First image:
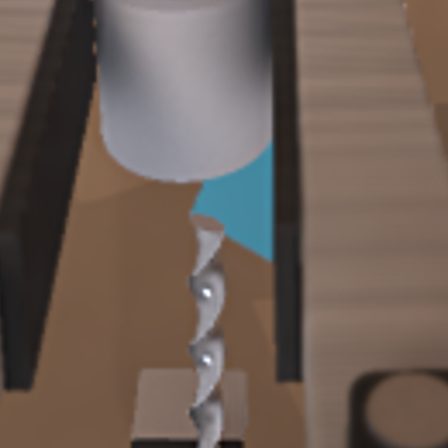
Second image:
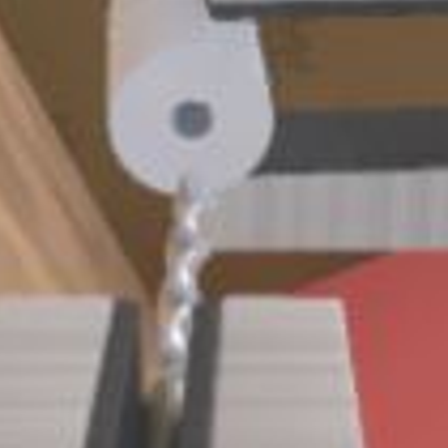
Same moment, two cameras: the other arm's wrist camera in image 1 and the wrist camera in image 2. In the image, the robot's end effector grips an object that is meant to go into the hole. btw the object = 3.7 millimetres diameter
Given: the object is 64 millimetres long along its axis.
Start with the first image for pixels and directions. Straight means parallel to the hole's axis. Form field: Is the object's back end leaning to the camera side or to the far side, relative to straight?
The back end leans 6° to the far side.
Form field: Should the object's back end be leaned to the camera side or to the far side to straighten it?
The back end should be leaned 6° to the camera side.
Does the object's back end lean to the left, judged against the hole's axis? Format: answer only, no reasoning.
yes
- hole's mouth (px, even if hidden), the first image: (189, 122)
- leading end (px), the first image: (207, 223)
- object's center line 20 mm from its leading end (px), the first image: (206, 368)
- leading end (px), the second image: (197, 187)
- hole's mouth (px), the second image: (191, 122)
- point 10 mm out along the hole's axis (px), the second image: (196, 168)
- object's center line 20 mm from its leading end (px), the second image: (183, 294)
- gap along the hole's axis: 11.4 mm
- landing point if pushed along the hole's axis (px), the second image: (191, 133)
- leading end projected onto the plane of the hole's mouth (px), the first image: (202, 122)
